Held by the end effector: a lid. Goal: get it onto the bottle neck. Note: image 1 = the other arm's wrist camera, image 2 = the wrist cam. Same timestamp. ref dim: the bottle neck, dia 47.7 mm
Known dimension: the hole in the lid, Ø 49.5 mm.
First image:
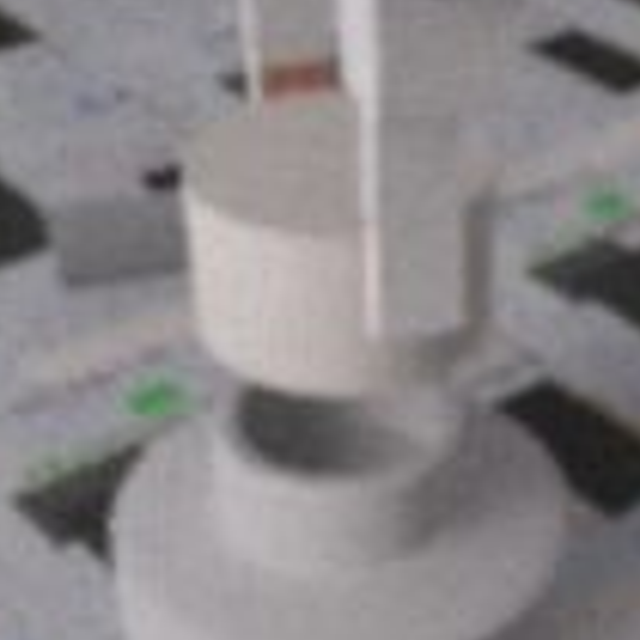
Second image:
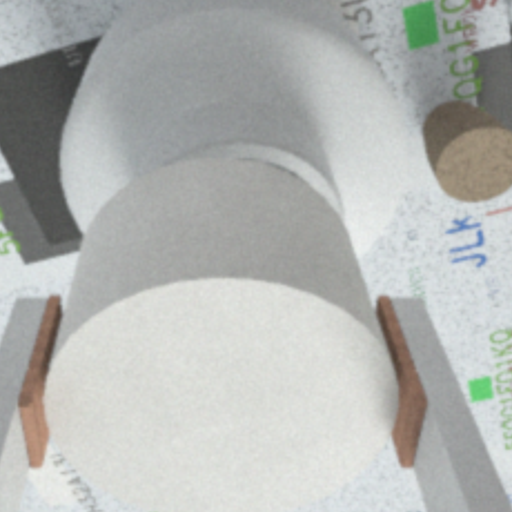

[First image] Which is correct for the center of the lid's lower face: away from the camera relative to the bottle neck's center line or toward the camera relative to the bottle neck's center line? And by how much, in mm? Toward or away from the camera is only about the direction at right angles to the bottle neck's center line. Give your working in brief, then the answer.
The first image: leading end at (346, 310), bottle neck at (340, 410)
The second image: leading end at (216, 274), bottle neck at (238, 232)
Let g be the gap along the axis, d the offset away from the first image's camera, and s the offset to the right in the first image
s ≈ 1.9 mm
In the first image it looks 18.3 mm out along the axis: 0.8 g + 0.6 d = 18.3
In the second image it looks -5.1 mm across the axis (right is positive): -0.92 d + 0.4 s = -5.1
Solving: g = 18.1 mm, d = 6.4 mm
Final answer: Away, 6.4 mm
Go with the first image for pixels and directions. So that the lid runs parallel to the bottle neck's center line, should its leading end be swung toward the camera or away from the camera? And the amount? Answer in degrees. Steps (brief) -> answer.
Leading end at (346, 310)
30 mm back along its center line: (340, 164)
If it were straight, that would be at (340, 164)
The difference has a component of 0.0 px away from the camera
At about 2.76 px/mm, that's 0.0 / 2.76 = 0.0 mm
Its tail end leans asin(0.0 / 30) = 0° that way
Final answer: 0°
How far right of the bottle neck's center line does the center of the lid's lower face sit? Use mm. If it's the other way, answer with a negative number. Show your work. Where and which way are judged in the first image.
Leading end at (346, 310), bottle neck at (340, 410)
Gap along the axis ≈ 18.0 mm
Pushed straight on, it lands at (349, 390)
Its miss has a component of 10.4 px right
Scale that way ≈ 5.36 px/mm
Offset = 10.4 / 5.36 = 1.9 mm
Final answer: 1.9
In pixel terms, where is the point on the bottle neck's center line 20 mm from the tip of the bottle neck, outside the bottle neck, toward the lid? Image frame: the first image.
(336, 321)
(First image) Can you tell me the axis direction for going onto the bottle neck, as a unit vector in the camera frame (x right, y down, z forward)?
[-0.04, 0.80, 0.60]
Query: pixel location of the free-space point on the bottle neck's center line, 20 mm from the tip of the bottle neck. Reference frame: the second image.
(244, 296)
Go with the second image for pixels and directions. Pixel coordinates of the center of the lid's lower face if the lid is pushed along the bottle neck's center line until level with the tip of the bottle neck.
(214, 218)
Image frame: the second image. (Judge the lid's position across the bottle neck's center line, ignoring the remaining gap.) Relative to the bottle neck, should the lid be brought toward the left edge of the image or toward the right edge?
It should be brought toward the right edge.
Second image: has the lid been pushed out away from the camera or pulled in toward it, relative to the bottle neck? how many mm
pulled in toward the camera, 4.2 mm
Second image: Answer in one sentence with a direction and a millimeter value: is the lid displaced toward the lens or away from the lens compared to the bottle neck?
It is displaced 4.2 mm toward the lens.
